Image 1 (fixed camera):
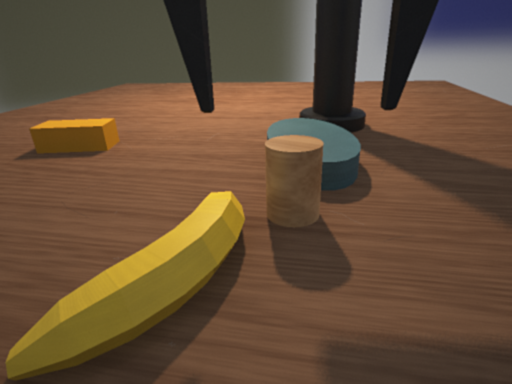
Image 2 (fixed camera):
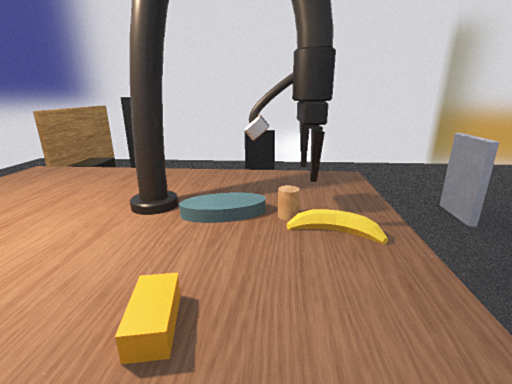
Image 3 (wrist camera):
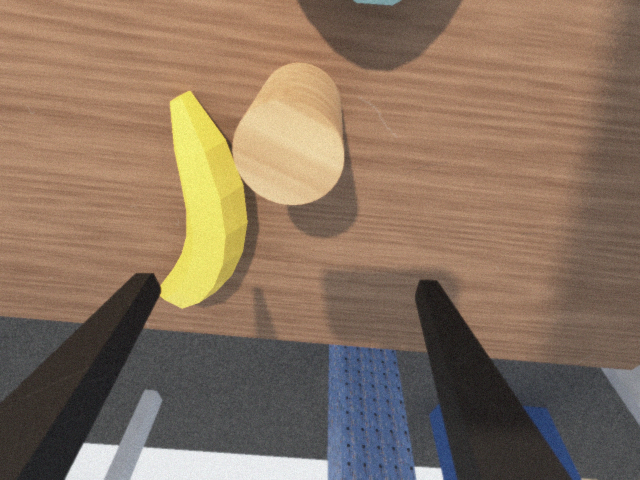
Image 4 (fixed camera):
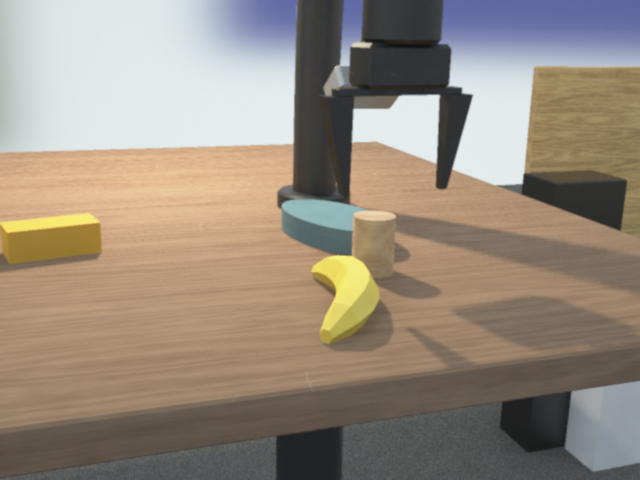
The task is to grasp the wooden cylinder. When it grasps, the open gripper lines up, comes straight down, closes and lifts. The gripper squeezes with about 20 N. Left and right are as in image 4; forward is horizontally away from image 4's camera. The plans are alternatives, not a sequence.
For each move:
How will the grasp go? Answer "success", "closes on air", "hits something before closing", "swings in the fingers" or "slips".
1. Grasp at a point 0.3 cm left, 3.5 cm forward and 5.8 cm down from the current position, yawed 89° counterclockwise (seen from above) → hits something before closing
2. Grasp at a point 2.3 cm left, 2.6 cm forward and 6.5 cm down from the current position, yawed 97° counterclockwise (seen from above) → success
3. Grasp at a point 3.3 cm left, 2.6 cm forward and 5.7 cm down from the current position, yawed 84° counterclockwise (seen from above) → slips
